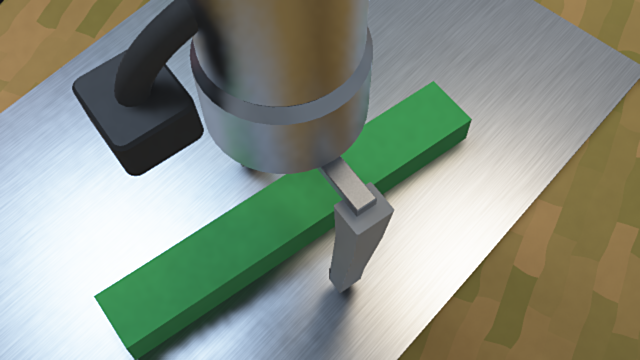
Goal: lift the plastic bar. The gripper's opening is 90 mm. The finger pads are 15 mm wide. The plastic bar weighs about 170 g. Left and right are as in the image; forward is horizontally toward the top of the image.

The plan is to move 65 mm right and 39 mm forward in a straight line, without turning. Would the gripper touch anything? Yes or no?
No
